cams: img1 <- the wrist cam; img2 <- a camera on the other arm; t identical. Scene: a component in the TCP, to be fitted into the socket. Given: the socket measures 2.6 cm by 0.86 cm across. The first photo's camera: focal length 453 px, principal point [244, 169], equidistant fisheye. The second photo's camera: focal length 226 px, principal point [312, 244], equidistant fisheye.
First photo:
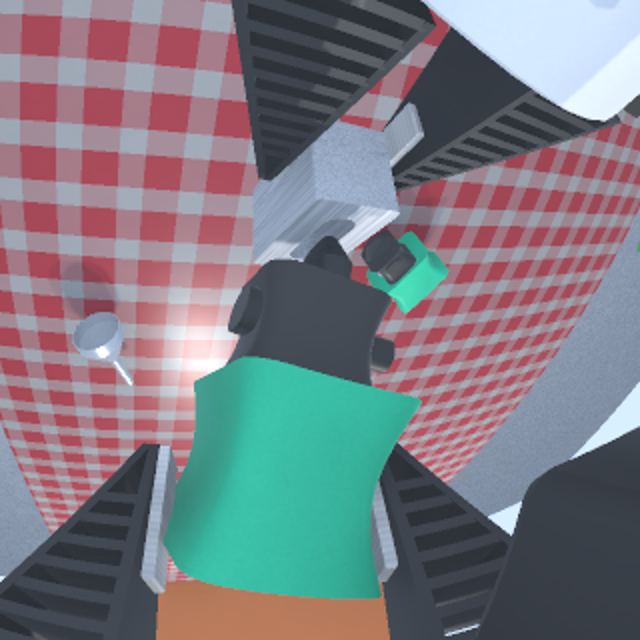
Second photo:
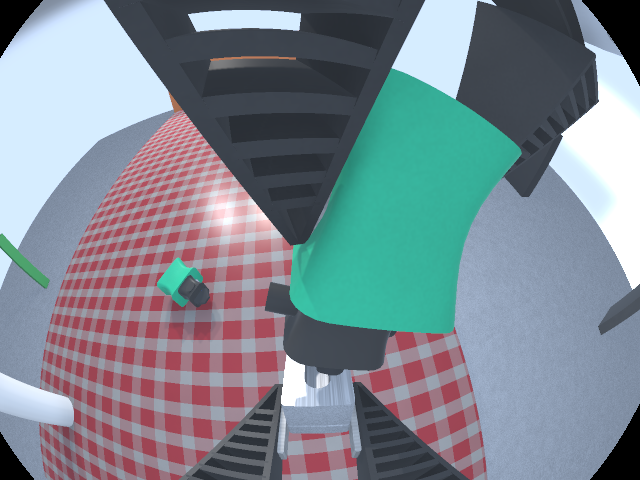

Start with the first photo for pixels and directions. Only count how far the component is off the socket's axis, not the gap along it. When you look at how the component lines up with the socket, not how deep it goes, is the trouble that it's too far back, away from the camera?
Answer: No
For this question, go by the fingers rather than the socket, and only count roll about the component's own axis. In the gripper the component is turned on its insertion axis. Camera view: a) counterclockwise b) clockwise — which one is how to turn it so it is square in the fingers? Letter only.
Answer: a
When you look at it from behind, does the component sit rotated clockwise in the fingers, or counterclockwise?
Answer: clockwise
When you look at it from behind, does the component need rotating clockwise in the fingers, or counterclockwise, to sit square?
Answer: counterclockwise
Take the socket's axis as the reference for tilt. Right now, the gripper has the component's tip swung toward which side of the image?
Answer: Right
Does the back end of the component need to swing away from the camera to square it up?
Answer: Yes
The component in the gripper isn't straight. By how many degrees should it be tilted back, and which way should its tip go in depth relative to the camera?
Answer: 8°, tip toward the camera
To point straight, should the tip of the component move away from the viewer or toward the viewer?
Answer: toward
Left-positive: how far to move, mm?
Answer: 1 mm
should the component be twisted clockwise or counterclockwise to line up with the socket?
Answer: clockwise
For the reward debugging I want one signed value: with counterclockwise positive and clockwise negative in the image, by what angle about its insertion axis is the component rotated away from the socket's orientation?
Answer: 3°
